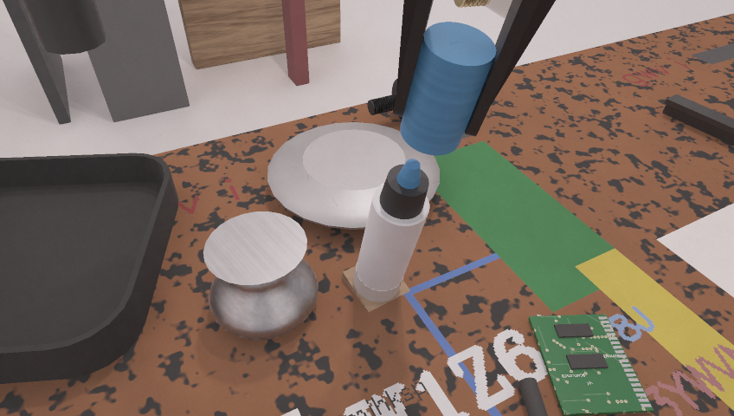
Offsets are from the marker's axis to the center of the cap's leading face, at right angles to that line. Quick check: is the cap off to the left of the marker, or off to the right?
It's off to the right.

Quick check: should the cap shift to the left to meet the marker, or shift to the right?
It should shift to the left.

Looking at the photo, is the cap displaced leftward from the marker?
No

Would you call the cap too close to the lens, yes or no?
No

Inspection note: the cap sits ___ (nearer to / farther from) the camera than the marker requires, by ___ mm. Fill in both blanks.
Farther from, 3.0 mm

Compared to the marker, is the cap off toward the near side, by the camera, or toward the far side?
Toward the far side, 3.0 mm.
